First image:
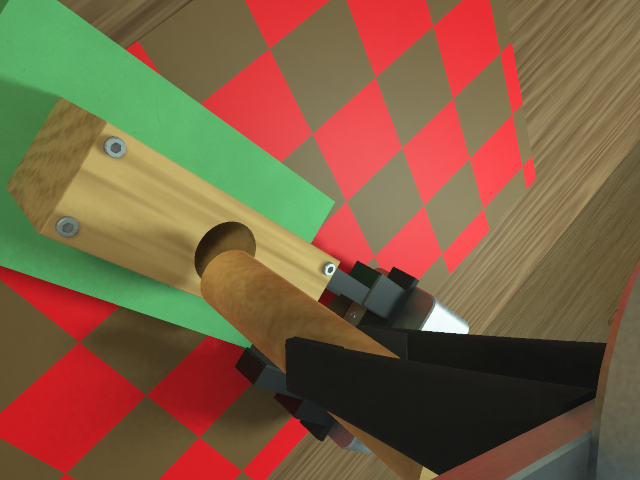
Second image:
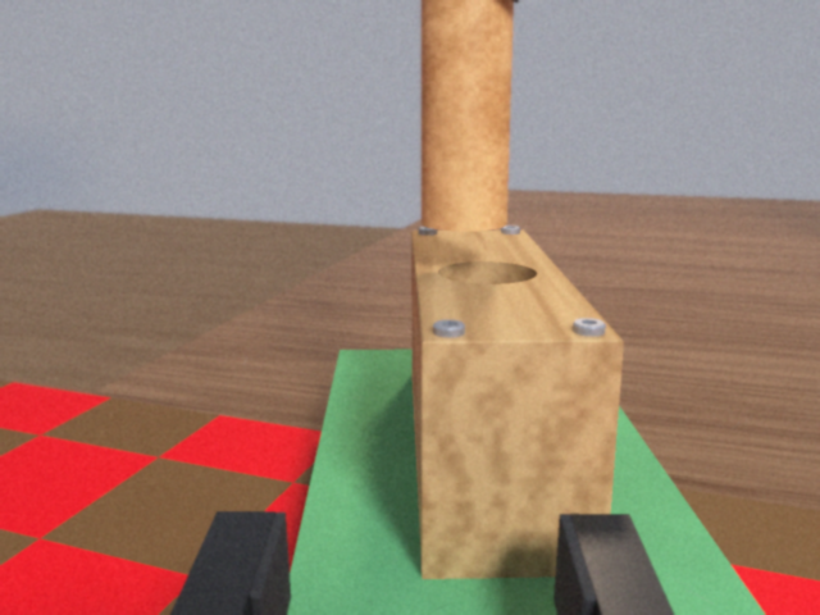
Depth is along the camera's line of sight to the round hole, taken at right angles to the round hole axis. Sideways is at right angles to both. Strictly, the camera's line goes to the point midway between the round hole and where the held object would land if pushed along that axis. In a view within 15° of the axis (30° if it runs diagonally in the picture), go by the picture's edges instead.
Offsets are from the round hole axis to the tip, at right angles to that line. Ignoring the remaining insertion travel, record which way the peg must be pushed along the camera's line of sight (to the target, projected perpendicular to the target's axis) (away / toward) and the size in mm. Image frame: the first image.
Away, 1.6 mm

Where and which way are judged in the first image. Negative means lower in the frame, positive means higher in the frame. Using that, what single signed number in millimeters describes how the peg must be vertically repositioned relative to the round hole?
+6.6 mm

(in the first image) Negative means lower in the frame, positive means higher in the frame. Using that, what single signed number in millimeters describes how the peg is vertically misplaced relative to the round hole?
-6.6 mm

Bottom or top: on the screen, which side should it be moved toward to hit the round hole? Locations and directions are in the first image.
top
